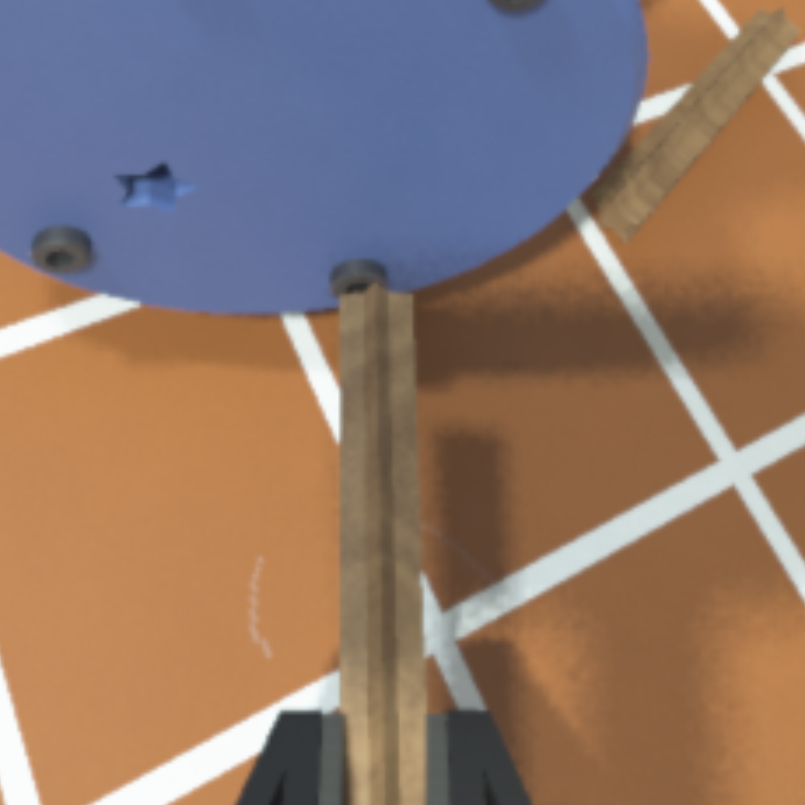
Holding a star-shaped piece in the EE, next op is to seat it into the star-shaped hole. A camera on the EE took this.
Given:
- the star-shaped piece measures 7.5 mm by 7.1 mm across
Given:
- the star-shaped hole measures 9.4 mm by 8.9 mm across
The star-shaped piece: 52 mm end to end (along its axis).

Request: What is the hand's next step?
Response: Tilt the star-shaped piece's back end 3 degrees right and 3 degrees towards the camera, pivoting on its leading end. Twist it 17 degrees clockwise, as seen from its back end. Move the star-shaped piece 2.28 cm left and 0.92 cm towards the camera. Then push it straight in.
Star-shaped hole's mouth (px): (154, 189)
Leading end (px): (375, 298)
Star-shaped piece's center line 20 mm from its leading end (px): (379, 516)
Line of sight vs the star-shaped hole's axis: 58 degrees
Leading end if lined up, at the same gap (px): (150, 258)
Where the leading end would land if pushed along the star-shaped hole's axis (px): (371, 230)
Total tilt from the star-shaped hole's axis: 4 degrees
